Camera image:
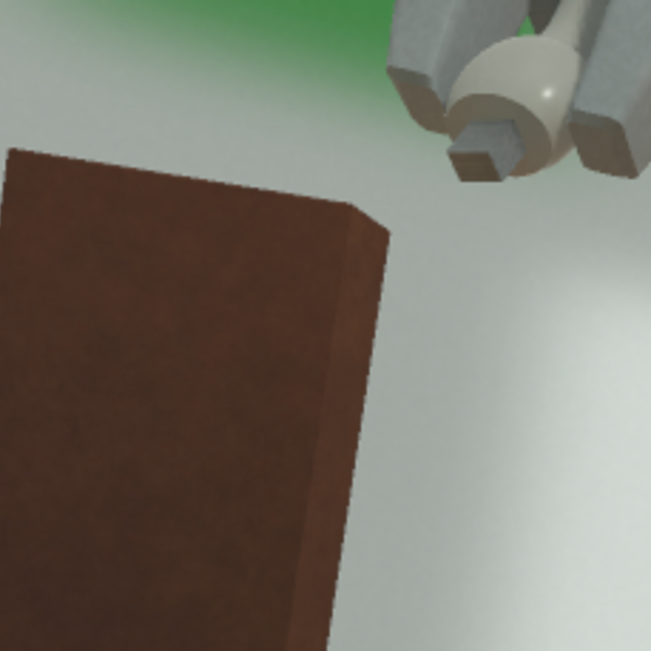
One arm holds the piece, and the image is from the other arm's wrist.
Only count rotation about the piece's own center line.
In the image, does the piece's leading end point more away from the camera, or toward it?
Toward

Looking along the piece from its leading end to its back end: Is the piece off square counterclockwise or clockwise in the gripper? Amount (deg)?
Counterclockwise, 16 degrees
